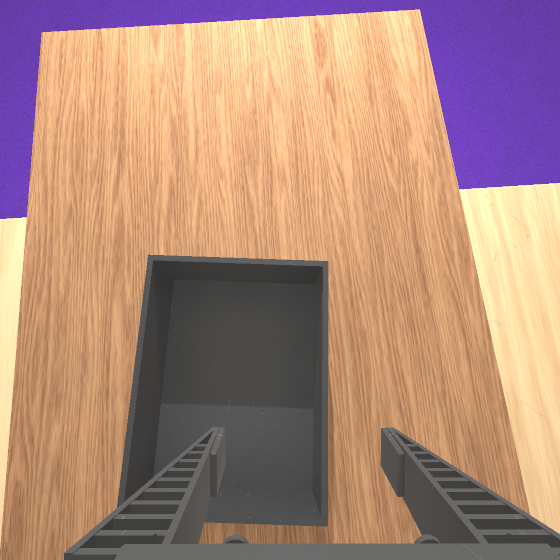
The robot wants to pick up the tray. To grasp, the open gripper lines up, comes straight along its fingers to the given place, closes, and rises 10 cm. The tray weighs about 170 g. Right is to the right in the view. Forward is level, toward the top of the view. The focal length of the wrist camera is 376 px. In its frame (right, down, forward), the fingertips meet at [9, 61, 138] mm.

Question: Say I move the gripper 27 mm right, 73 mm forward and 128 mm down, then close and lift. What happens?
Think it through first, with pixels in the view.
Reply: Open fingertips: [288, 307] and [364, 308]
Their height above the table: 36 mm
Way in: clear.
The fingers overlap it by 24 mm from their tips.
Width at the pads: 4 mm
Once gripped, the pads press on it head-on.
Weight: about 170 g
Center of mass: [236, 378]
The pads can hold that.
Answer: It's held firmly, and lifts cleanly.

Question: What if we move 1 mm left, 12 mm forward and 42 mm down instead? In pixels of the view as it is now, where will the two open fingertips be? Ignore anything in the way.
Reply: [235, 403] and [353, 404]

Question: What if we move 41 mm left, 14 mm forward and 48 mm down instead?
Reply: [156, 398] and [270, 398]

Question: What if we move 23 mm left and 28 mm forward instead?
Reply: [168, 367] and [316, 368]

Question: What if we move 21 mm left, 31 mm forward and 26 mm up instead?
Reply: [153, 358] and [331, 359]

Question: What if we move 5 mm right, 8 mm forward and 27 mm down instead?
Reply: [245, 415] and [374, 415]

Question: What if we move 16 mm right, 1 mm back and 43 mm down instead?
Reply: [271, 431] and [389, 431]

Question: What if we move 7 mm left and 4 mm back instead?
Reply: [204, 458] and [361, 458]

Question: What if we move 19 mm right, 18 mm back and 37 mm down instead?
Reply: [276, 473] and [401, 473]
